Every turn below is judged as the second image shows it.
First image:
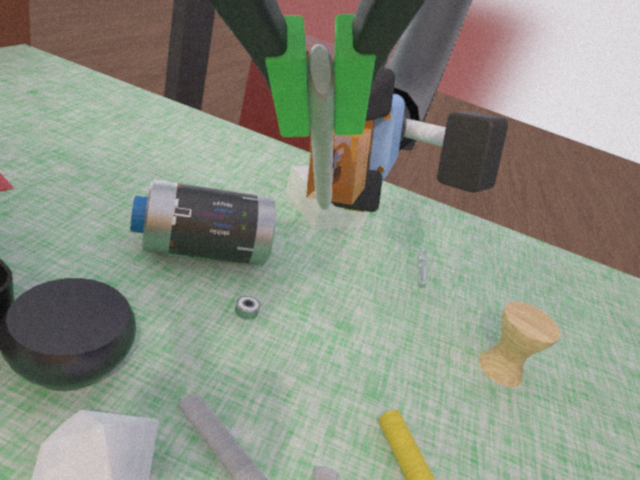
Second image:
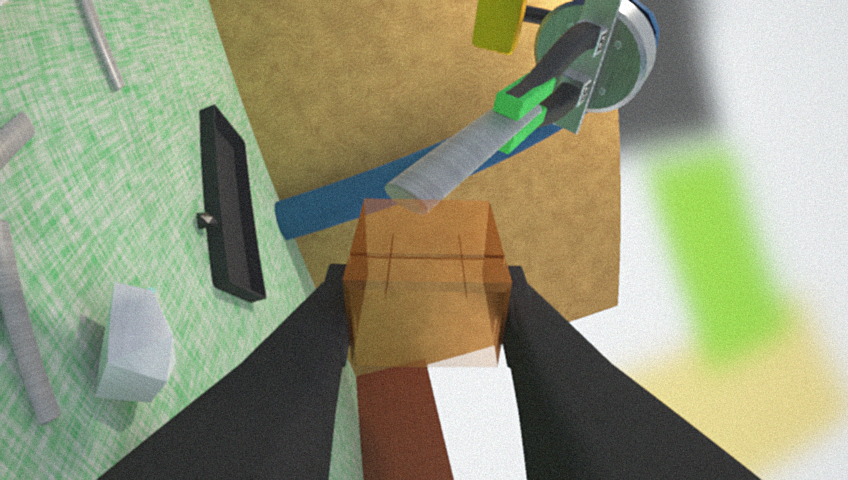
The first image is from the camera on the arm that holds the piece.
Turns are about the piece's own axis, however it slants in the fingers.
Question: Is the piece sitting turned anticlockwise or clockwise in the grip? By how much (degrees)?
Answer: 4° clockwise
